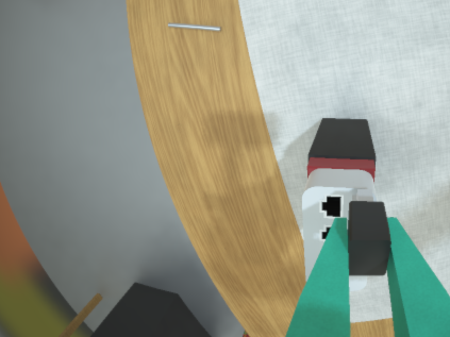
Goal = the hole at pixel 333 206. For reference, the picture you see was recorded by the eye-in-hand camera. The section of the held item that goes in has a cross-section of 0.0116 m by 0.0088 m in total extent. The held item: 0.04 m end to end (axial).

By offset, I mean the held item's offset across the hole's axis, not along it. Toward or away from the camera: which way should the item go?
Away from the camera

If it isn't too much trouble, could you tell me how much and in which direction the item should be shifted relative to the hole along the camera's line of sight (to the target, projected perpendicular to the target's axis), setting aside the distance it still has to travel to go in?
6.2 mm away from the camera

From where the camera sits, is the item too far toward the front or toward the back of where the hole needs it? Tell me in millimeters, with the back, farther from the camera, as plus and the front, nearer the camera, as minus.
-6.2 mm

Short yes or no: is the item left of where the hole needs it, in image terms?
No

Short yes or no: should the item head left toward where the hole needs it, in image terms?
Yes

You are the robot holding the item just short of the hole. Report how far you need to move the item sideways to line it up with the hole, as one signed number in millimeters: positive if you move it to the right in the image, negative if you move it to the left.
-14.1 mm
